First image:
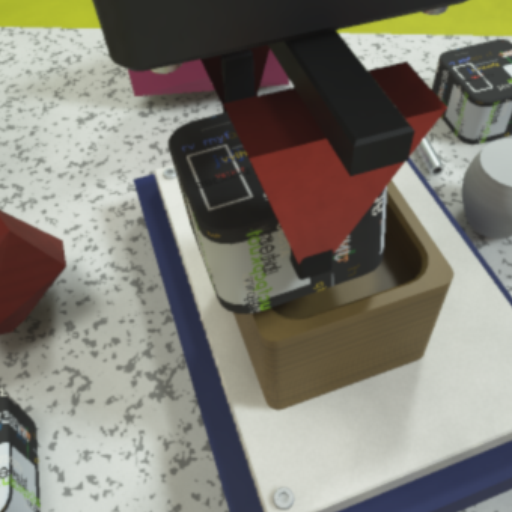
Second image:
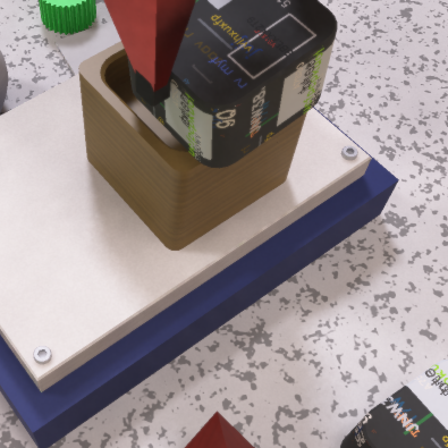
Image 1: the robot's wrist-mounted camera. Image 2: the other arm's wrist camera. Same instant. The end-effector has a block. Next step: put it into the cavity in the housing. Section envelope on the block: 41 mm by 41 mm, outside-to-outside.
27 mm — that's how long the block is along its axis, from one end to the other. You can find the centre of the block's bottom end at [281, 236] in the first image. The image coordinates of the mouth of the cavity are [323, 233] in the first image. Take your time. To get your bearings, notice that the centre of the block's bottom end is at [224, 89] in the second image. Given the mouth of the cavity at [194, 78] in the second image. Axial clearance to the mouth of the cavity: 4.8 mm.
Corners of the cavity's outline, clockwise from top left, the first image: [224, 199], [362, 160], [435, 271], [276, 324]
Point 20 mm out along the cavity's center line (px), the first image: [327, 180]
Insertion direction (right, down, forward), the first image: [0.02, 0.62, 0.78]
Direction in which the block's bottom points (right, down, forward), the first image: [0.09, 0.70, 0.71]
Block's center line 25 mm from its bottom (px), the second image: [227, 24]
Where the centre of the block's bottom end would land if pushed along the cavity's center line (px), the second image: [222, 101]
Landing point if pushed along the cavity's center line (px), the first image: [282, 247]
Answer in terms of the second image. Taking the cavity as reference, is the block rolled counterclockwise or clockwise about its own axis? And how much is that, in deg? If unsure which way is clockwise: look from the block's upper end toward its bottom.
0 degrees
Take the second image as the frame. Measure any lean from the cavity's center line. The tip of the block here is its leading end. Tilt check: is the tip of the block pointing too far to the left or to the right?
right
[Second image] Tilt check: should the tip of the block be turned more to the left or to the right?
left
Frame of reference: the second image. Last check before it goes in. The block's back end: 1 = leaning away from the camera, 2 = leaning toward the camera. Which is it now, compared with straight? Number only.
2
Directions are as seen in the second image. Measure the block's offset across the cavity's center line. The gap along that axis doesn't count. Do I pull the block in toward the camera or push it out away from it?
Push it out away from the camera, 8.0 mm.
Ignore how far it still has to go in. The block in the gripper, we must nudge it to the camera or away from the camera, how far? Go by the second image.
Away from the camera, 8.0 mm.
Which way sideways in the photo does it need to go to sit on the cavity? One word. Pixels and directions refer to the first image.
right
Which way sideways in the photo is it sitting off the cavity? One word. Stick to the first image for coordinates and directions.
left
